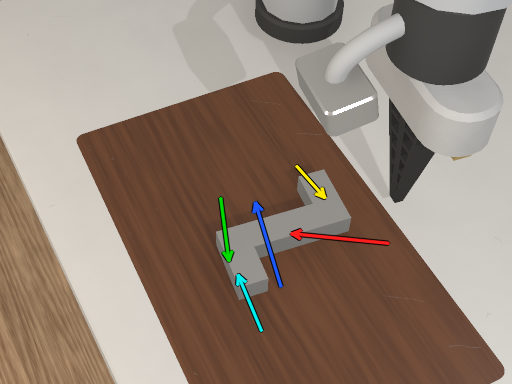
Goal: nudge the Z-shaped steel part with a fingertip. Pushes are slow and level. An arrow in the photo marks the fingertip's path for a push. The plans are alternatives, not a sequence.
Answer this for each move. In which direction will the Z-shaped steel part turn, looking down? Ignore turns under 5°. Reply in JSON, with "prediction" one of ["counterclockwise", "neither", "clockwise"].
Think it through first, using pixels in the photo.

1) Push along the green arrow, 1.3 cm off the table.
Center of mass: (283, 231)
Path: (220, 198) to (228, 260)
Looking along the push, its line passes 4.6 cm right of the center of mass.
Pushing on the right turns it counterclockwise.
Answer: {"prediction": "counterclockwise"}

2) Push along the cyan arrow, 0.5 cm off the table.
Center of mass: (283, 231)
Path: (261, 330) to (238, 275)
Looking along the push, its line passes 4.6 cm left of the center of mass.
Pushing on the left turns it clockwise.
Answer: {"prediction": "clockwise"}

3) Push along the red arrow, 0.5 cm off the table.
Center of mass: (283, 231)
Path: (388, 243) to (292, 233)
Looking along the push, its line passes 0.2 cm right of the center of mass.
The fingertip meets that side 63° from head-on, so it slides along it, and the force ends up right of the center of mass.
That turns it counterclockwise.
Answer: {"prediction": "counterclockwise"}
